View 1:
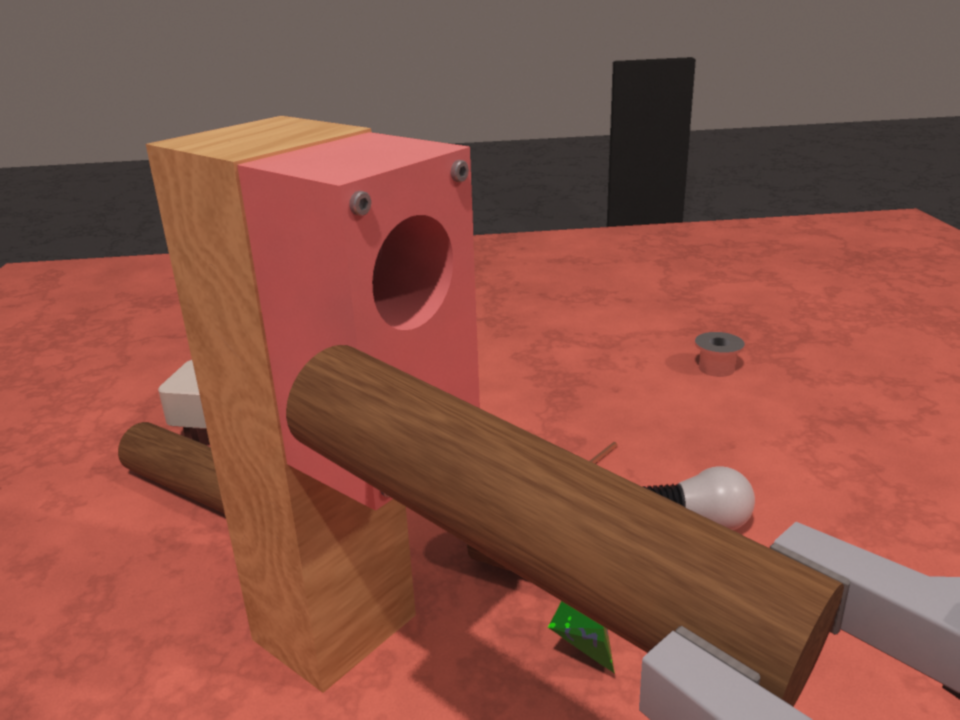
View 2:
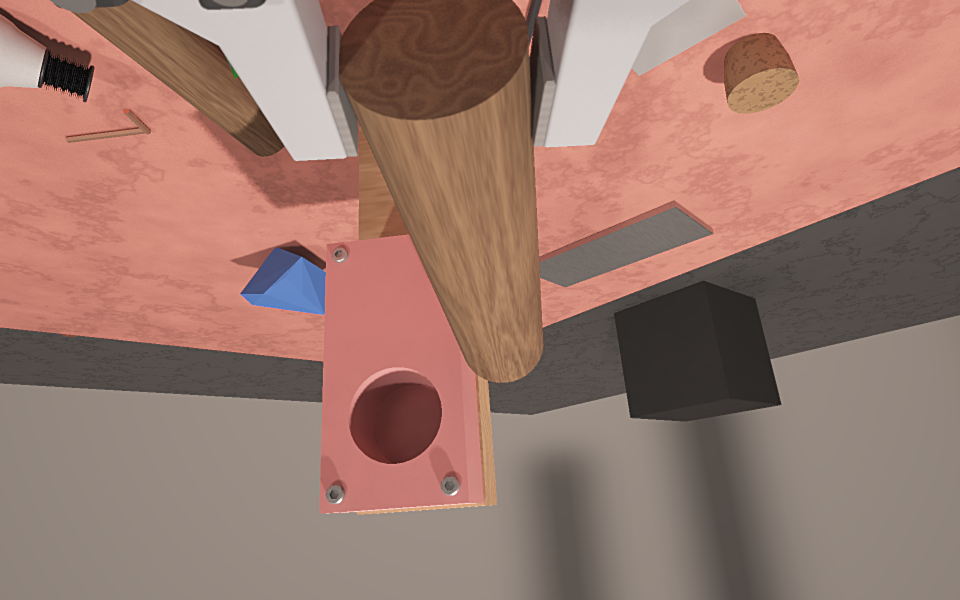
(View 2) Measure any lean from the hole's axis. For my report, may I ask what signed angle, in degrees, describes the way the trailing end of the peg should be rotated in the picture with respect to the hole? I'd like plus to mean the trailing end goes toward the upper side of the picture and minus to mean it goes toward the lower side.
-5°
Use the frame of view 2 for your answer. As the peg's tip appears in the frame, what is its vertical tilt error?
Tip tilted down
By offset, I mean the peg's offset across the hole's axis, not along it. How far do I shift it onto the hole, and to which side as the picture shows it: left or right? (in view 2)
36.6 mm to the left
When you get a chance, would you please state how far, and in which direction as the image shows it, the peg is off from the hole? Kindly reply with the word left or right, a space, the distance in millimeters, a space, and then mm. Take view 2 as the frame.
right 36.6 mm
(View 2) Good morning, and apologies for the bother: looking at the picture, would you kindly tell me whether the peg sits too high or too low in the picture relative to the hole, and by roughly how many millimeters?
Too high, by 21.8 mm
